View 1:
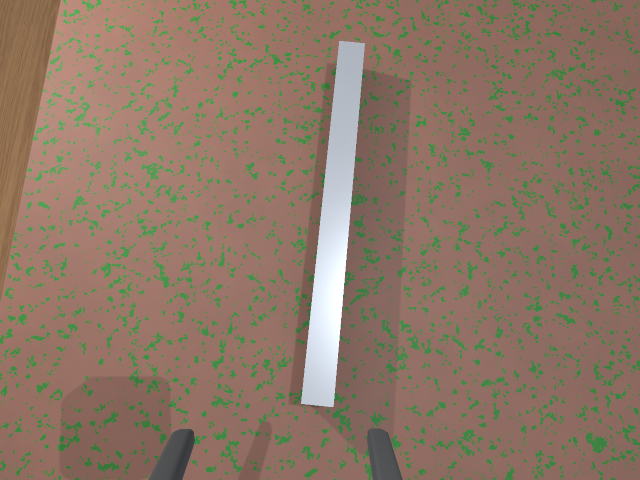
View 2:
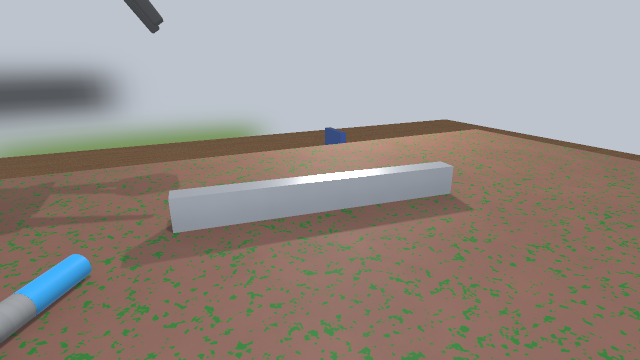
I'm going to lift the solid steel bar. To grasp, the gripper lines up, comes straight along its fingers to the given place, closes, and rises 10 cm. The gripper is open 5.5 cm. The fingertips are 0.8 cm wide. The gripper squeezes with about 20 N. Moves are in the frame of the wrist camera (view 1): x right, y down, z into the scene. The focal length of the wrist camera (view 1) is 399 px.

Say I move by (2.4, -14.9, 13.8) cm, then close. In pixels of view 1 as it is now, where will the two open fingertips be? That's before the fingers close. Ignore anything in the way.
(296, 108) and (379, 109)

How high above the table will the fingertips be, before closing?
5.6 cm

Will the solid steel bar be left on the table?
Yes.

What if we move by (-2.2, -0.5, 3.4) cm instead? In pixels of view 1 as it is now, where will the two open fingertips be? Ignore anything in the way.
(166, 381) and (302, 381)
